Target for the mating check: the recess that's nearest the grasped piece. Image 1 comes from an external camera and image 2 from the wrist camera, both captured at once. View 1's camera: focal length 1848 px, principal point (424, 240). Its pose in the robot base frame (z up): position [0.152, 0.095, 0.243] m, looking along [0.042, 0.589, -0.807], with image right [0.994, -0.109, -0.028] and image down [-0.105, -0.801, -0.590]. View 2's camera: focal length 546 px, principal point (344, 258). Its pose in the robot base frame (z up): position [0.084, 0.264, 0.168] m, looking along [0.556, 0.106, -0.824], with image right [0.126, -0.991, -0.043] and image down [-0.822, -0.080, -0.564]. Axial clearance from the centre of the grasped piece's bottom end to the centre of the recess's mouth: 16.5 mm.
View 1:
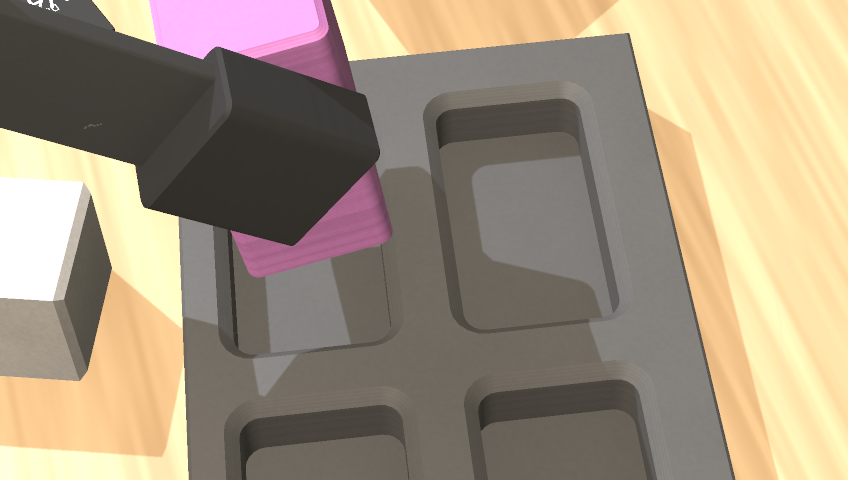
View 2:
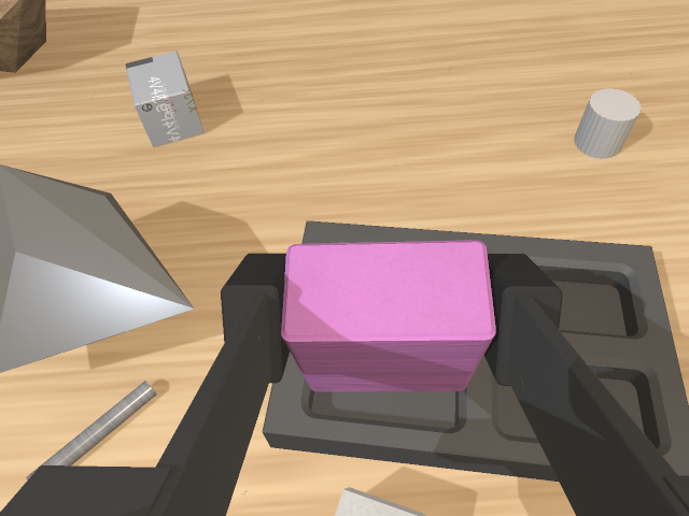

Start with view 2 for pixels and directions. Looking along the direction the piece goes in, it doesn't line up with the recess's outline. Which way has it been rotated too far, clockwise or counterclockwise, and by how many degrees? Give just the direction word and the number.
counterclockwise 6
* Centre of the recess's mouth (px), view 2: (385, 379)
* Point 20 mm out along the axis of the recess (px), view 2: (386, 350)
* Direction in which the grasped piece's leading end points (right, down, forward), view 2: [0.07, 0.44, 0.89]
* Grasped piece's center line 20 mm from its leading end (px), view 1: (266, 66)
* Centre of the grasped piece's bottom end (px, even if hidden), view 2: (386, 352)
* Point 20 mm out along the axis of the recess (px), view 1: (291, 141)
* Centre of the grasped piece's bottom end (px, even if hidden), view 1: (299, 156)
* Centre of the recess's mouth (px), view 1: (302, 224)
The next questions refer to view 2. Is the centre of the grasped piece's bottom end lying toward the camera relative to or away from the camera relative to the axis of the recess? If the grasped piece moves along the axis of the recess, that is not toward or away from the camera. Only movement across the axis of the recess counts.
Away
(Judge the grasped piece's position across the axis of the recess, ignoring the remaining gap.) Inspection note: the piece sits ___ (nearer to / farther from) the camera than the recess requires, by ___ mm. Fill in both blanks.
Farther from, 0.8 mm
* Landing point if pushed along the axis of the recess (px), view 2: (385, 376)
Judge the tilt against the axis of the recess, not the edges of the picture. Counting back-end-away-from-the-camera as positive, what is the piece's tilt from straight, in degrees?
-8 degrees
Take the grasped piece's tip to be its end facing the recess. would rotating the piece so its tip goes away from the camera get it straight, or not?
no
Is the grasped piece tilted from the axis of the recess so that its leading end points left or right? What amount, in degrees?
Right, 1°
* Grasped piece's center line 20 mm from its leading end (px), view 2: (386, 328)
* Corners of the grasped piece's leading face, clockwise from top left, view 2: (315, 319), (456, 318), (462, 388), (313, 388)
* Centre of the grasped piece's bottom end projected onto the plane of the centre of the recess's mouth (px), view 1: (308, 223)
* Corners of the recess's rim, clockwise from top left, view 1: (220, 124), (365, 109), (392, 332), (233, 349)
